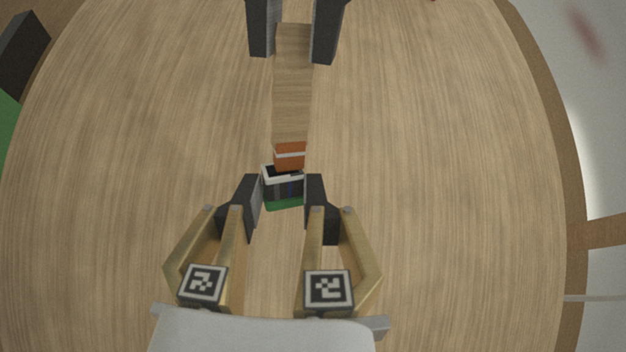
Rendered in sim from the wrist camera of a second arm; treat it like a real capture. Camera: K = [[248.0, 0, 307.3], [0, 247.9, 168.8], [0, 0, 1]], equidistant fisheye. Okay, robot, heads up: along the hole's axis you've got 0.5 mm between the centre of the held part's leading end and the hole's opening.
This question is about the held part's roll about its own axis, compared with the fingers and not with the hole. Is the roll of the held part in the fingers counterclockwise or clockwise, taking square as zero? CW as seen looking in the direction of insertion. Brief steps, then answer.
Across its tip, its midline runs from (275, 167) to (300, 164)
Square in the fingers, that would run from (275, 163) to (301, 168)
So it's rolled about 29° counterclockwise
Final answer: Counterclockwise
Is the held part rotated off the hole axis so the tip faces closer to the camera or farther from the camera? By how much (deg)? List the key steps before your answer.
If it were straight, the held part would be seen about 56° from end-on
It's seen about 57° from end-on
Its back end leans 57 - 56 = 1° farther from the camera, so its tip points closer to the camera
Final answer: Closer, 1°
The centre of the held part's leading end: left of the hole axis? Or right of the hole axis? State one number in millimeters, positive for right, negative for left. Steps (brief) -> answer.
Tip at (288, 165), hole at (281, 169)
Gap along the axis ≈ 0.5 mm
Pushed straight in, it lands at (288, 166)
Its miss has a component of 6.4 px right
Scale that way ≈ 1.61 px/mm
Offset = 6.4 / 1.61 = 4.0 mm
Final answer: +4.0
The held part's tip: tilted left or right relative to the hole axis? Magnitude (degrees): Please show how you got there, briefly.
Tip at (288, 165)
50 mm back along its center line: (291, 86)
If it were straight, that would be at (287, 87)
The difference has a component of 4.2 px right
At about 1.9 px/mm, that's 4.2 / 1.9 = 2.2 mm
Its back end leans asin(2.2 / 50) = 3° that way, so its tip points left
Final answer: Left, 3°
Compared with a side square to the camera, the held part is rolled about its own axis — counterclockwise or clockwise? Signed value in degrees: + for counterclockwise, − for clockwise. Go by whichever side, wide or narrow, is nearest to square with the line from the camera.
+15
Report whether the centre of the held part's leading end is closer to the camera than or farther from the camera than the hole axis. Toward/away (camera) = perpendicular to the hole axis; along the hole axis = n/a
Farther
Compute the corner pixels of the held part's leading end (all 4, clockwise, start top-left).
(273, 162), (298, 159), (303, 168), (277, 171)
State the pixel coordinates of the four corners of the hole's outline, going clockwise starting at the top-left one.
(264, 165), (293, 161), (299, 172), (268, 177)
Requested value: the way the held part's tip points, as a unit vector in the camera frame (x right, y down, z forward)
[-0.08, 0.83, 0.56]
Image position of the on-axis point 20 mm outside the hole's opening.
(281, 140)
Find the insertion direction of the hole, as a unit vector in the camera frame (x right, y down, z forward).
[-0.03, 0.82, 0.57]
